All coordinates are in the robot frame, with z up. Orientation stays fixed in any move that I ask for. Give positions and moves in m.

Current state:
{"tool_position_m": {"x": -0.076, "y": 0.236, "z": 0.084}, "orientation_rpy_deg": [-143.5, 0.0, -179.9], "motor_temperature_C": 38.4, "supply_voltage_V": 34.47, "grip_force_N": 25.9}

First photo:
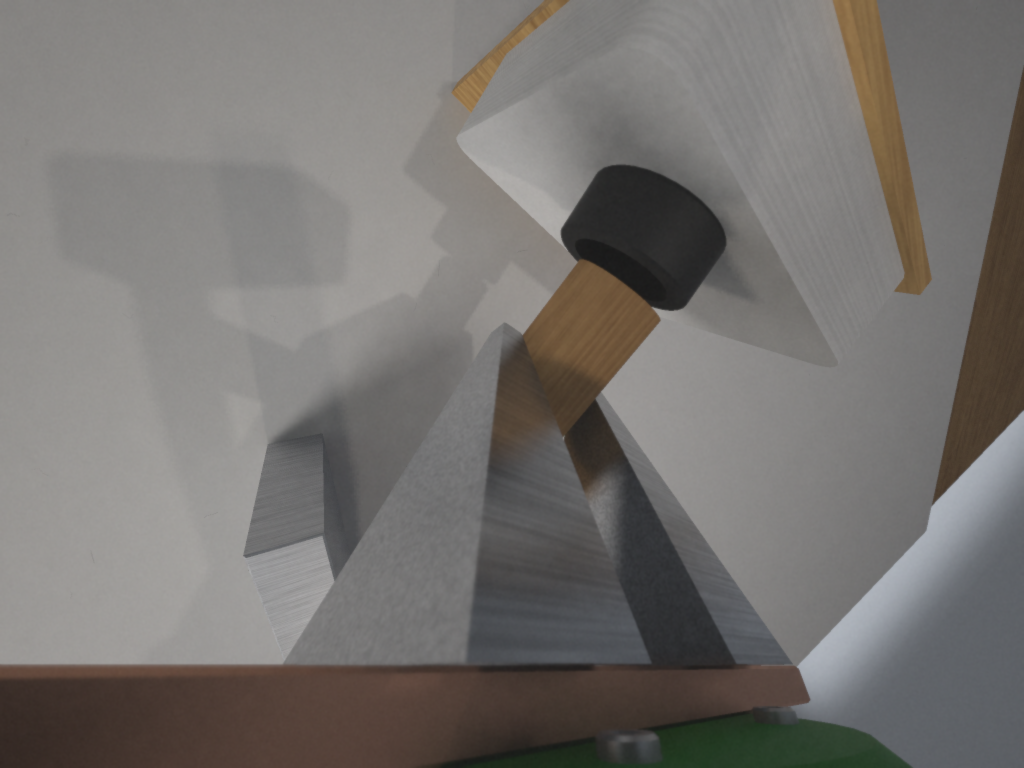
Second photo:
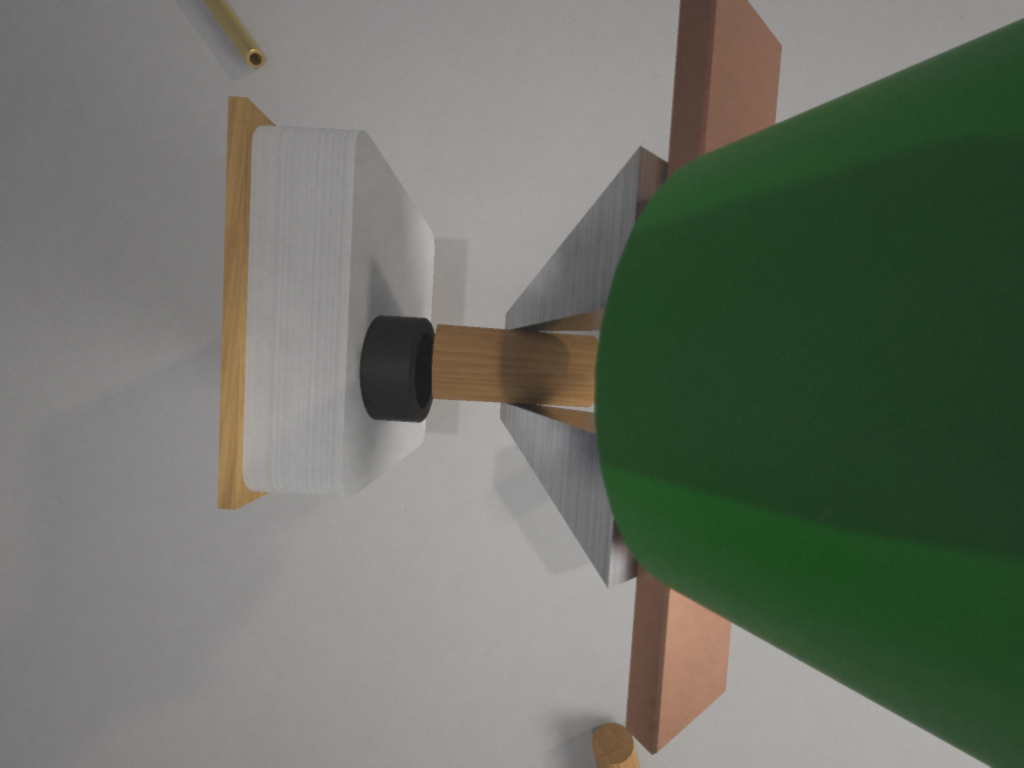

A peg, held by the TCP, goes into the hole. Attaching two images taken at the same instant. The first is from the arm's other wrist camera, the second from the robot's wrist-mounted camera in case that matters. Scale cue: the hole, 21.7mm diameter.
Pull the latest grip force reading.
25.9 N
